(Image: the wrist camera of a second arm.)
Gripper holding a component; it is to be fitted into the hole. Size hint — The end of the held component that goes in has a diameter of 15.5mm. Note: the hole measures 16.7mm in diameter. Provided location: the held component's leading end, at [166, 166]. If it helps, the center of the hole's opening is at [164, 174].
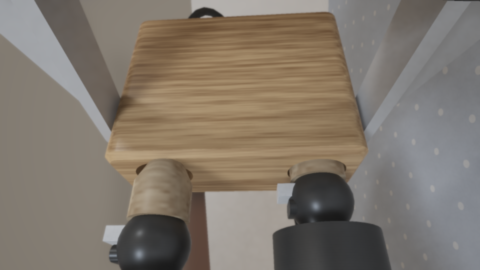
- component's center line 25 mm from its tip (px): [152, 263]
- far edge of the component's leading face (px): [165, 173]
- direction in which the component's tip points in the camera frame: [0.00, -0.86, 0.51]
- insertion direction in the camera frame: [0.00, -0.86, 0.51]
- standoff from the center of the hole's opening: 0 mm
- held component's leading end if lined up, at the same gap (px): [164, 175]
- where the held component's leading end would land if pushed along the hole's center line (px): [166, 165]
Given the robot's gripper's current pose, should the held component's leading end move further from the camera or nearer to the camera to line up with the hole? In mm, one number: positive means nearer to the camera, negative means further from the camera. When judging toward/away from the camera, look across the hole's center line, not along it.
-7
